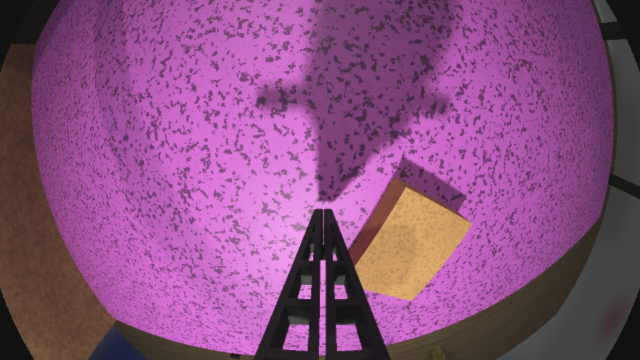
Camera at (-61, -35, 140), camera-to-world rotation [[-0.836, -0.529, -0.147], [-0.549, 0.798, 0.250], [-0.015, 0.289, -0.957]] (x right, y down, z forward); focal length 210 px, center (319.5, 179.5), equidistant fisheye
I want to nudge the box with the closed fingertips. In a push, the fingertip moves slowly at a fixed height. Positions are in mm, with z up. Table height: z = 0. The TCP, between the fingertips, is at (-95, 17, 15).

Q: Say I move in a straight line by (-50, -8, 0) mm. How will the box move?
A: It slides along with almost no turn.
